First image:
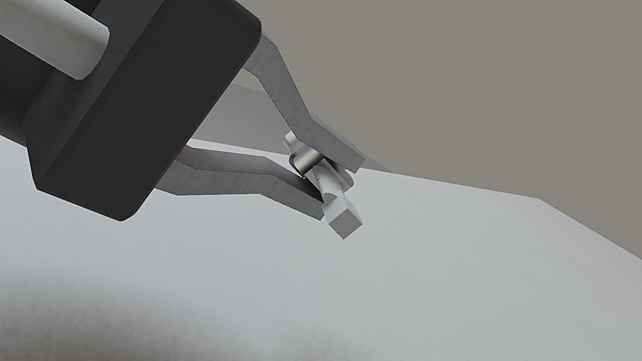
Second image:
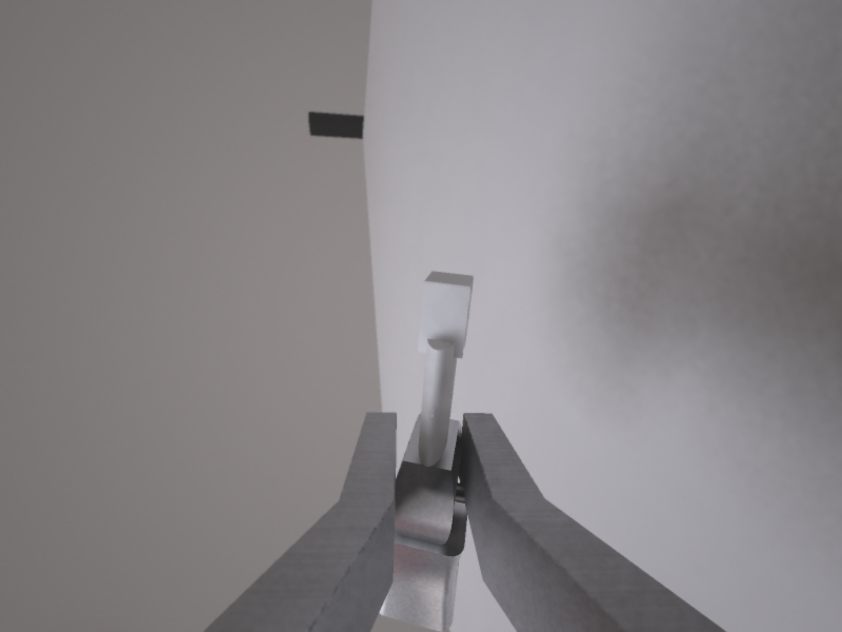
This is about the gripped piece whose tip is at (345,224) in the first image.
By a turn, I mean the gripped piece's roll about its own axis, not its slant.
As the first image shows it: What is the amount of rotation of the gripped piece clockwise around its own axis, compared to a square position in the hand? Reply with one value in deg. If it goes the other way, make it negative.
+15
